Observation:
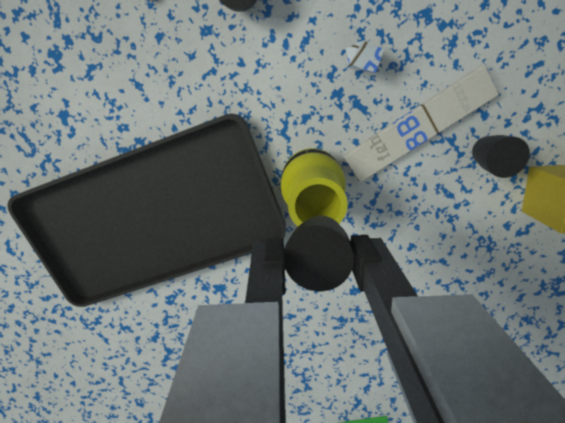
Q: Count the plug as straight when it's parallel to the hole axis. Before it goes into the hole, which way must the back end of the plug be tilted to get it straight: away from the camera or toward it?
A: The back end must be tilted 7° away from the camera.
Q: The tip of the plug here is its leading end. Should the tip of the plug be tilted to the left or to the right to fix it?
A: The tip should be tilted to the left.
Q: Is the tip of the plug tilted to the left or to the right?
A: The tip is tilted to the right.
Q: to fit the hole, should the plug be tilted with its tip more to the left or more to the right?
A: left
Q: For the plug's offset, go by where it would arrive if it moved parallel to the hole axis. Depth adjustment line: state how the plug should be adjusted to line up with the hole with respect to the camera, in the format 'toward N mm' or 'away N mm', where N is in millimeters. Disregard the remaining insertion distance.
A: away 0.9 mm
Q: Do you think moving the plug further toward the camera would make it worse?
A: Yes
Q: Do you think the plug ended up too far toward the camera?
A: Yes
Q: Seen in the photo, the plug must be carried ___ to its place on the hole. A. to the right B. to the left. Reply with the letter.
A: A
